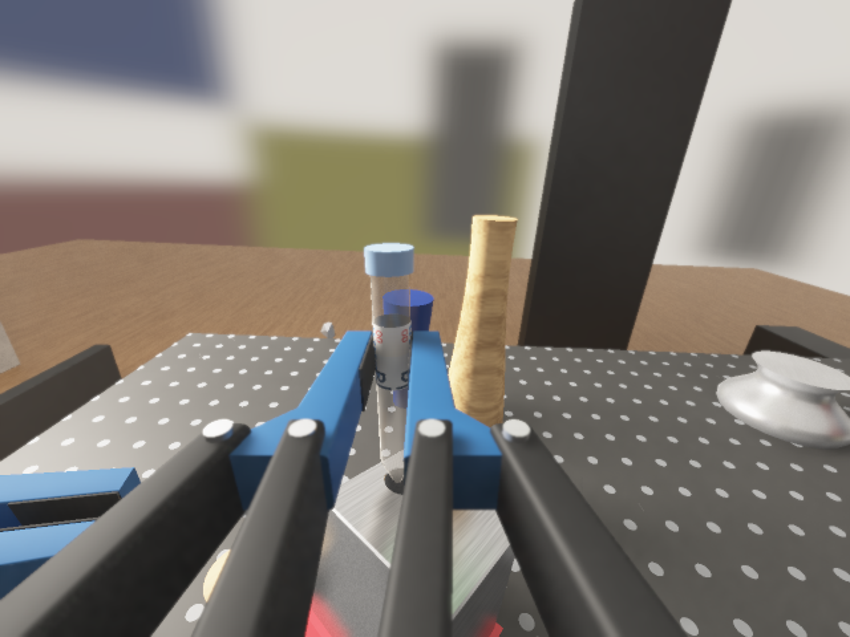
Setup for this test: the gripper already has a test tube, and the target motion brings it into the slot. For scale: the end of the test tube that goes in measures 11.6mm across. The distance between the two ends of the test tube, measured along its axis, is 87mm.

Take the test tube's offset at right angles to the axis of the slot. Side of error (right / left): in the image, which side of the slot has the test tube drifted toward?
Left

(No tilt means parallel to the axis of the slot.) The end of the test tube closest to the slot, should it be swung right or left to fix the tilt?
It should be swung left.

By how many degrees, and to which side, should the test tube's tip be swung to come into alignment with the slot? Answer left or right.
9 degrees, left

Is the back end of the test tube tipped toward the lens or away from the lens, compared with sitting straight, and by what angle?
Toward the lens, 7°
